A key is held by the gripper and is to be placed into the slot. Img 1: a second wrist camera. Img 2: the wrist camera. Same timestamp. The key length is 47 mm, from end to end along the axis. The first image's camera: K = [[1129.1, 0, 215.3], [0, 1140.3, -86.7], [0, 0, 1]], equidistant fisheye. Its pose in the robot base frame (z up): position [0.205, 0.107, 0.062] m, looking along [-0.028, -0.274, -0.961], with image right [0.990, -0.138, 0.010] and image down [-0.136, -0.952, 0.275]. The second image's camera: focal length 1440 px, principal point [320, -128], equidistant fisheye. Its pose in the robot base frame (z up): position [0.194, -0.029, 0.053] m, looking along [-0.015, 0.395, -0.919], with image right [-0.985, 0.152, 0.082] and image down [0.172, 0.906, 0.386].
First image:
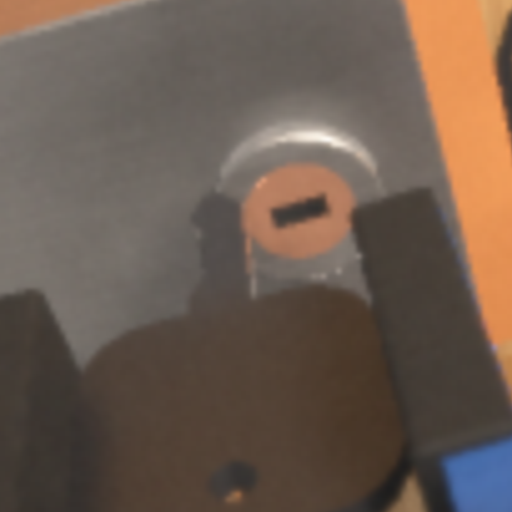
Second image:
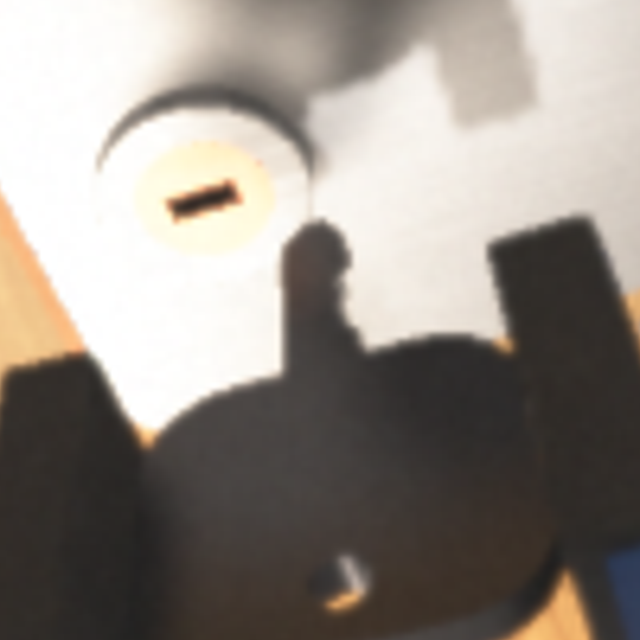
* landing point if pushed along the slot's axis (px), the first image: [215, 193]
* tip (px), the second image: [317, 232]
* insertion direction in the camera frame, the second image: [-0.08, -0.39, 0.92]
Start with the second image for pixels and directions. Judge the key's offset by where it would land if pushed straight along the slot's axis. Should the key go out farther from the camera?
No
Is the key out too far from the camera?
Yes
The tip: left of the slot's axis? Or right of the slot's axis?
right
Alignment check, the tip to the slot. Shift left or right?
left
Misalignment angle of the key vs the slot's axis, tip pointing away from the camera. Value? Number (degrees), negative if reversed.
3
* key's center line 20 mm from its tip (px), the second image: [329, 382]
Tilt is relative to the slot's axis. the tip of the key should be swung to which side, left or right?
left
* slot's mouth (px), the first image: [300, 211]
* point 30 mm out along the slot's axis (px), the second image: [210, 455]
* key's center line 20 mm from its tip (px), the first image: [224, 322]
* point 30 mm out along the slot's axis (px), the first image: [325, 384]
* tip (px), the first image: [215, 203]
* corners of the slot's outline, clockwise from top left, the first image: [268, 209], [324, 193], [331, 214], [275, 229]
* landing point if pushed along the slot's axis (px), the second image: [315, 217]
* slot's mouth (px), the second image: [203, 200]
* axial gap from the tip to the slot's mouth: 2.1 mm
